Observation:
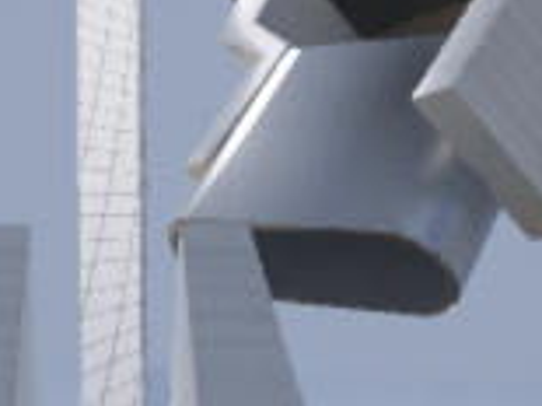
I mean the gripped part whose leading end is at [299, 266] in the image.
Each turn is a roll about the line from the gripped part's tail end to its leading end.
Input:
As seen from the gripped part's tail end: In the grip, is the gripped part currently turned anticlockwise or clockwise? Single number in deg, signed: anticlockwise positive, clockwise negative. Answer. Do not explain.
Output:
18
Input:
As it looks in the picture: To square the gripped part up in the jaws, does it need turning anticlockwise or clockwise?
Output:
anticlockwise
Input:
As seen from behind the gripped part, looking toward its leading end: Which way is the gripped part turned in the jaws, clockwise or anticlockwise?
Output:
anticlockwise
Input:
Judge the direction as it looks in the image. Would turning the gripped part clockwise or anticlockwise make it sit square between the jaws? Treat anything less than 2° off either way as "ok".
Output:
anticlockwise
